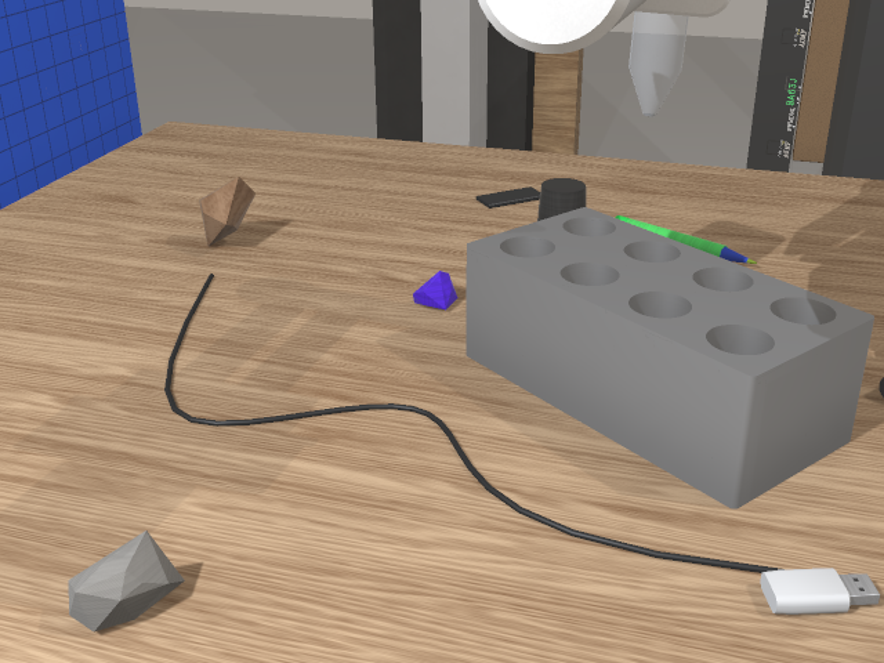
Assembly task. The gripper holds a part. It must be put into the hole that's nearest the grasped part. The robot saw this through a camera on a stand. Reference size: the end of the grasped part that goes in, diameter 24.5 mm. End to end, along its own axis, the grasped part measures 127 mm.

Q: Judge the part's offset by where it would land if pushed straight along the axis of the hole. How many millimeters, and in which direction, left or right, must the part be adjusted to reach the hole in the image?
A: 6.8 mm, right
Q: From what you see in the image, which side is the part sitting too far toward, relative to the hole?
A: The left
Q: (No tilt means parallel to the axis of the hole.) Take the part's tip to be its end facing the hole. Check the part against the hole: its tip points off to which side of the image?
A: Left
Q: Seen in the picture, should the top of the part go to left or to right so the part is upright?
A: left
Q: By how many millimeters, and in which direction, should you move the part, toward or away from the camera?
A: 12.2 mm toward the camera
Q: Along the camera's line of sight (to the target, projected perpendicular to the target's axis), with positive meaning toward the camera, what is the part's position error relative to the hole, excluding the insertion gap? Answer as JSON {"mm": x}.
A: {"mm": -12.2}
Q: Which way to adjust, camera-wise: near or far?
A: Near.
